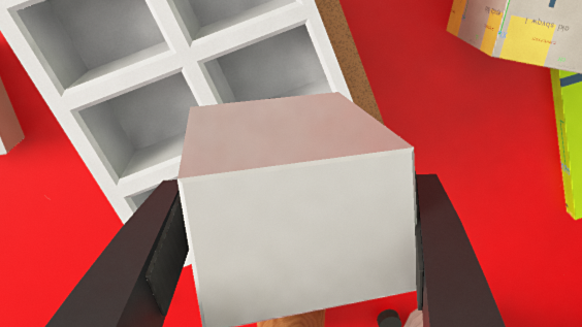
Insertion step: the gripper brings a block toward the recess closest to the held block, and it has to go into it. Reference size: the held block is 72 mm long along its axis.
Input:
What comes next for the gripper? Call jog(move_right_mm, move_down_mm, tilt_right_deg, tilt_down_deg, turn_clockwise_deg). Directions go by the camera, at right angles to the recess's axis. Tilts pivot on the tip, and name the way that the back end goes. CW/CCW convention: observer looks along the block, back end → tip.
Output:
jog(0.4, 0.7, -5, 6, -17)

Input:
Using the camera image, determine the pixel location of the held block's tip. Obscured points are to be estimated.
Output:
[272, 148]

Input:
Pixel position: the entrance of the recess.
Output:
[270, 80]

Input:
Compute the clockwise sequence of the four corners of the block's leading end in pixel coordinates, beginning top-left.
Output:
[193, 108], [336, 93], [343, 184], [208, 204]

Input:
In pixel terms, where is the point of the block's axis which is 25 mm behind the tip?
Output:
[281, 171]

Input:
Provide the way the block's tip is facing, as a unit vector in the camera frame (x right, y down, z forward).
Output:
[-0.28, -0.27, 0.92]

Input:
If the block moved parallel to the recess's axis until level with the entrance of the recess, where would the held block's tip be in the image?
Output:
[269, 79]
